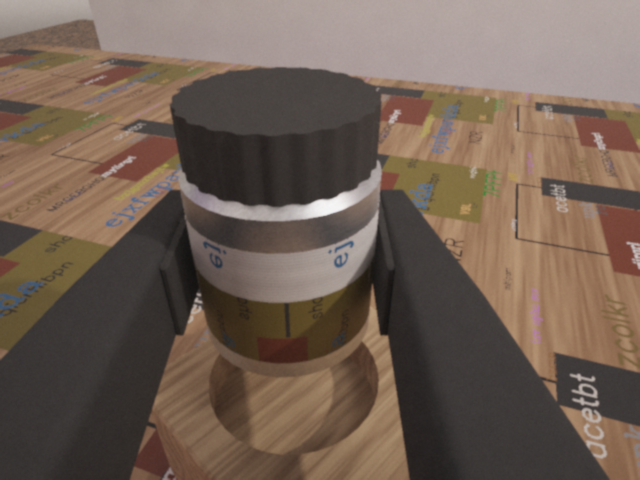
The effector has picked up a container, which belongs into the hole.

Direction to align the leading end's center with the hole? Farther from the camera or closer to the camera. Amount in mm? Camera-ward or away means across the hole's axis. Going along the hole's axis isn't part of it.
closer, 1 mm
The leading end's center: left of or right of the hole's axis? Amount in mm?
left, 1 mm
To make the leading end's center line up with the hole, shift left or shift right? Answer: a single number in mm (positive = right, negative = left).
1
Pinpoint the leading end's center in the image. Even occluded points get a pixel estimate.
(289, 317)
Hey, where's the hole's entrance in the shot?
(294, 374)
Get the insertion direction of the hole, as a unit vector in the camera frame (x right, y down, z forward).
[0.00, 0.82, 0.58]
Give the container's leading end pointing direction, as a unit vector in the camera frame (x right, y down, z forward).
[0.00, 0.82, 0.58]
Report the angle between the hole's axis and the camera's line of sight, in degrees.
38.8°
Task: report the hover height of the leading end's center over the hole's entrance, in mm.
21 mm
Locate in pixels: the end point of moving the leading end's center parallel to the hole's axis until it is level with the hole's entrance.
(292, 373)
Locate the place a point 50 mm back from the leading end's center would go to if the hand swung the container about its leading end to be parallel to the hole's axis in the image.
(278, 120)
